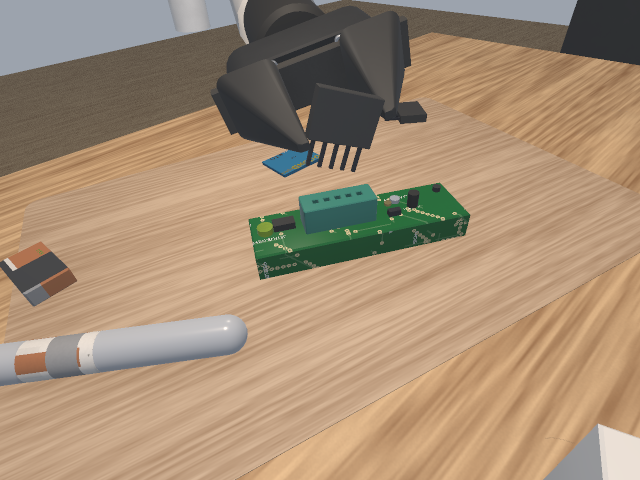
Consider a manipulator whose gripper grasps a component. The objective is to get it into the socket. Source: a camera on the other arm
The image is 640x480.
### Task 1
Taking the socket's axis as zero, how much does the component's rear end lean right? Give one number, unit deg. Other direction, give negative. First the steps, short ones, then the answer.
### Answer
Bottom at (330, 168)
30 mm back along its center line: (350, 94)
If it were straight, that would be at (327, 96)
The difference has a component of 22.7 px right
At about 2.69 px/mm, that's 22.7 / 2.69 = 8.4 mm
Its rear end leans asin(8.4 / 30) = 16° that way, so its bottom points left
So: 16
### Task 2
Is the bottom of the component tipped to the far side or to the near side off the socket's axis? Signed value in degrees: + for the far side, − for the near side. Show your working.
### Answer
If it were straight, the component would be seen about 60° from end-on
It's seen about 70° from end-on
Its rear end leans 70 - 60 = 10° to the far side, so its bottom points to the near side
So: -10
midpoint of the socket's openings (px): (337, 197)
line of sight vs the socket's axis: 56°
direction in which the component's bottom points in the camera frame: [-0.23, 0.83, 0.51]
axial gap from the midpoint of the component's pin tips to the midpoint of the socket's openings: 15.1 mm
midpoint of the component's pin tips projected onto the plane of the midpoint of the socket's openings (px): (331, 198)
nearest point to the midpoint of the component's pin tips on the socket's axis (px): (336, 167)
